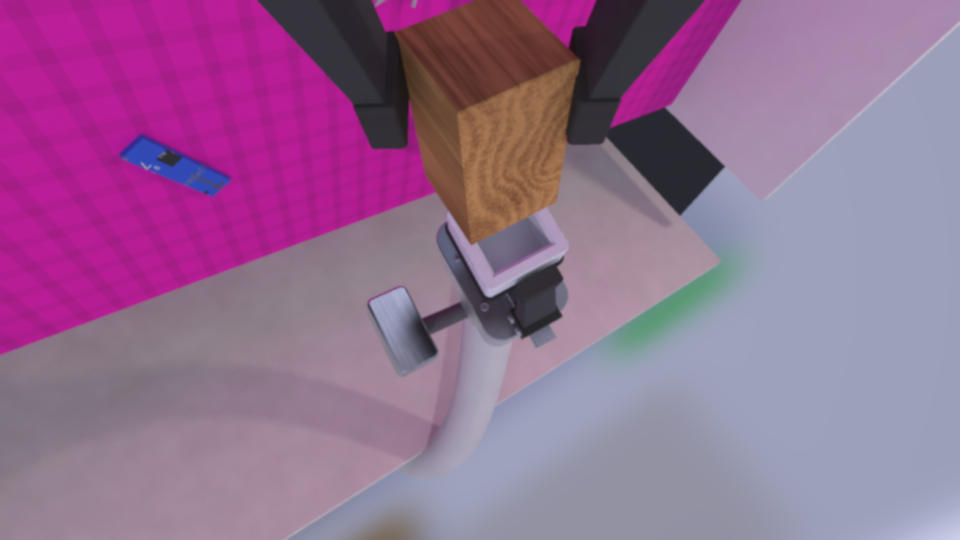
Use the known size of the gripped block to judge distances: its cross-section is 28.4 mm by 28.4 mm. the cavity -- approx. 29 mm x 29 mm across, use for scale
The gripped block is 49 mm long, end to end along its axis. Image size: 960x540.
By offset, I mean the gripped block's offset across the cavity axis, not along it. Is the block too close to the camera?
Yes.
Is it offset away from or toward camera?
Toward
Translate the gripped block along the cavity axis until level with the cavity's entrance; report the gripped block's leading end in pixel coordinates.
(483, 251)
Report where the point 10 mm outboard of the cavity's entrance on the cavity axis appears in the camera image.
(508, 222)
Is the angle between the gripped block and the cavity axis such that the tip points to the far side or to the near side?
near side
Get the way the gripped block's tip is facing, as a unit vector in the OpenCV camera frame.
[0.04, 0.46, 0.89]
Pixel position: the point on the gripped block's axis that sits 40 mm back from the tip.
(485, 81)
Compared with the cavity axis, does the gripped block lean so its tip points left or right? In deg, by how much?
right, 6°
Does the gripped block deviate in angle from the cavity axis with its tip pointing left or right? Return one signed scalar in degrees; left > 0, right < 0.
-6
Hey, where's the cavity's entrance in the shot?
(507, 229)
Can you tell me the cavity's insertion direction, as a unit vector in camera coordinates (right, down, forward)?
[-0.01, 0.21, 0.98]
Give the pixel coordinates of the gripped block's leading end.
(489, 189)
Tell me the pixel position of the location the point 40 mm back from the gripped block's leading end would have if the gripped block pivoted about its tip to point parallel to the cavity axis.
(496, 120)
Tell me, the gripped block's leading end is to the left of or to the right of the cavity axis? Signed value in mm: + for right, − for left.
-8.5
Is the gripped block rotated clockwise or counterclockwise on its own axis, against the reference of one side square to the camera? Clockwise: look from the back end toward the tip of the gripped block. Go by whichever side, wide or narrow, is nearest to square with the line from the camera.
counterclockwise
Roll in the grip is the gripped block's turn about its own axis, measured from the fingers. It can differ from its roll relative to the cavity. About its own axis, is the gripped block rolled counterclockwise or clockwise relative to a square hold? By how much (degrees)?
counterclockwise, 29°
